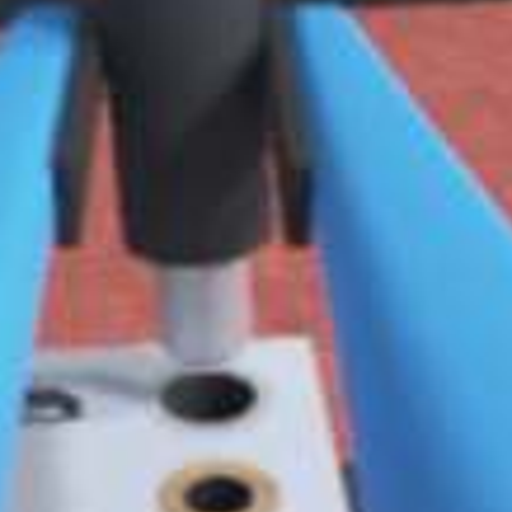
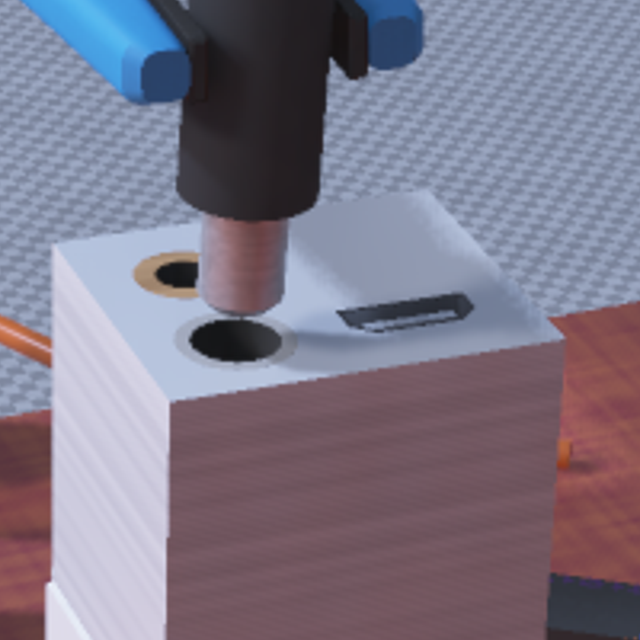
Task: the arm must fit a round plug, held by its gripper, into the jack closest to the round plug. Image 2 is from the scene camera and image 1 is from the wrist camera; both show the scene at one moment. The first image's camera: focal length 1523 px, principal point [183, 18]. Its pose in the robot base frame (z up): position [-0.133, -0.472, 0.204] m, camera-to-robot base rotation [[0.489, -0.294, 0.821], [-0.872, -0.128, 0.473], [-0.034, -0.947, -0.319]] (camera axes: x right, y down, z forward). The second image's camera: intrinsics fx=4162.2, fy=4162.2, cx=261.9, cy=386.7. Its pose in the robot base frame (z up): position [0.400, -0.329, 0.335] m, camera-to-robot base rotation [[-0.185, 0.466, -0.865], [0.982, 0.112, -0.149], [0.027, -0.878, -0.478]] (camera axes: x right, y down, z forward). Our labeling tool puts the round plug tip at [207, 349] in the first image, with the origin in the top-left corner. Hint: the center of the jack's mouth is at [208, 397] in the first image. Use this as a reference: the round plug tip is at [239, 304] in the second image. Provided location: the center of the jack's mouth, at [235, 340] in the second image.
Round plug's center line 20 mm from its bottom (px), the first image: [193, 178]
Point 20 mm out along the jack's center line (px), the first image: [203, 227]
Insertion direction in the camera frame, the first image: [0.03, 0.95, 0.32]
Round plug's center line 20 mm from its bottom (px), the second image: [251, 141]
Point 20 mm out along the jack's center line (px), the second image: [240, 181]
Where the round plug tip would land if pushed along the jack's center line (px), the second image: [238, 344]
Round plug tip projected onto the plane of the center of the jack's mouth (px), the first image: [208, 392]
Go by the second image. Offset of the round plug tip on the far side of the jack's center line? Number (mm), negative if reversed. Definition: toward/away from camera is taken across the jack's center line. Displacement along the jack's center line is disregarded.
-0.9
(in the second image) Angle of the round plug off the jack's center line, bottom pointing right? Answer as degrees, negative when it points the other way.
-2
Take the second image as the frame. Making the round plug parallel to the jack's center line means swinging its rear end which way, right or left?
Left
